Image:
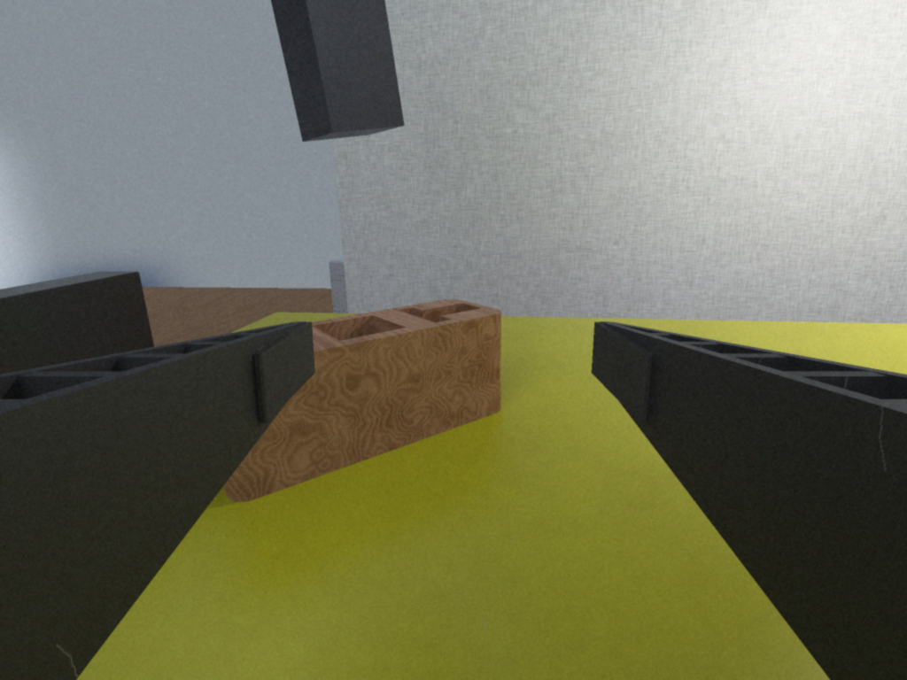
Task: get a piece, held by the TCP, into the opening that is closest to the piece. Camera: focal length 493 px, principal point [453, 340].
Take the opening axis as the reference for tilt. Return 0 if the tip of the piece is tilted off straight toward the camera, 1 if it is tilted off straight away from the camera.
1
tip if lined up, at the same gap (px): [342, 133]
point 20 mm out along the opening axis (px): [354, 288]
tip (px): [352, 134]
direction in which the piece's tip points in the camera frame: [0.13, 0.93, 0.35]
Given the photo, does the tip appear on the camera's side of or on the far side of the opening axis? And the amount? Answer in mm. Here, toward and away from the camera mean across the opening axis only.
2.2 mm to the far side
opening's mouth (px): [358, 326]
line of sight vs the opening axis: 76°
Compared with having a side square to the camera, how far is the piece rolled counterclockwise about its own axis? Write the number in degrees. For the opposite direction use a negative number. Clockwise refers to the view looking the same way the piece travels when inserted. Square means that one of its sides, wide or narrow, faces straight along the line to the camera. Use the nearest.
26
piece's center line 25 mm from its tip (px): [341, 74]
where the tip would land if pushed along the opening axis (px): [366, 325]
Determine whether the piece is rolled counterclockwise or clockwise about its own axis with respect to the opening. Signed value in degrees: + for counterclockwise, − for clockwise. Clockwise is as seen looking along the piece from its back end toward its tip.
0
